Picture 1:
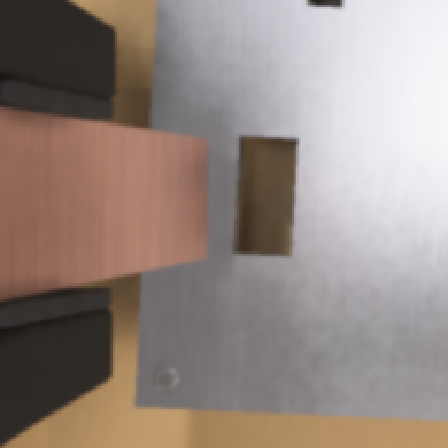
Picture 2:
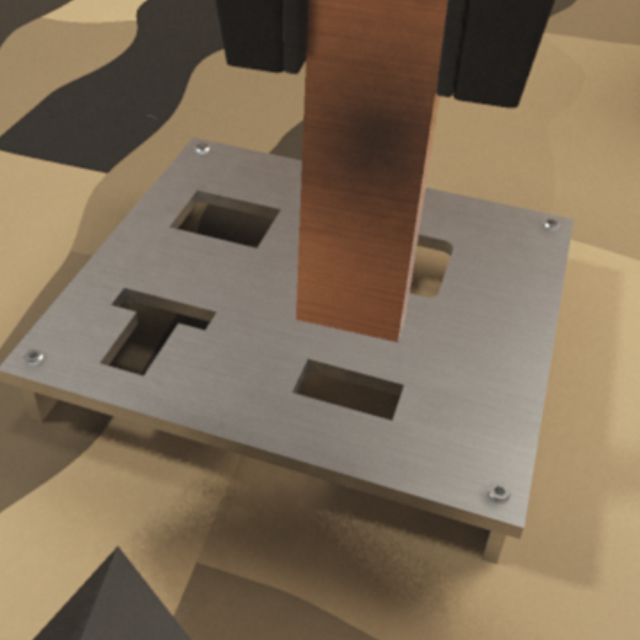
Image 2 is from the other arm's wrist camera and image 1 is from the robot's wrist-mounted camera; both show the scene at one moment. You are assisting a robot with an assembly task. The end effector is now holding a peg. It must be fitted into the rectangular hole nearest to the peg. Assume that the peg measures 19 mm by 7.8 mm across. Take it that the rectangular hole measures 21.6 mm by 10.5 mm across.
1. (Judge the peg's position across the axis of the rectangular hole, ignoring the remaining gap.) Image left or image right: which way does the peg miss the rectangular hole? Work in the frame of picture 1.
Image left
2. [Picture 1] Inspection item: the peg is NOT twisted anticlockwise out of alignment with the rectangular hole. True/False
False
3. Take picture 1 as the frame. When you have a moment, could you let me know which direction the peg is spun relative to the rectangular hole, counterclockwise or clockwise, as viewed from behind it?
Counterclockwise
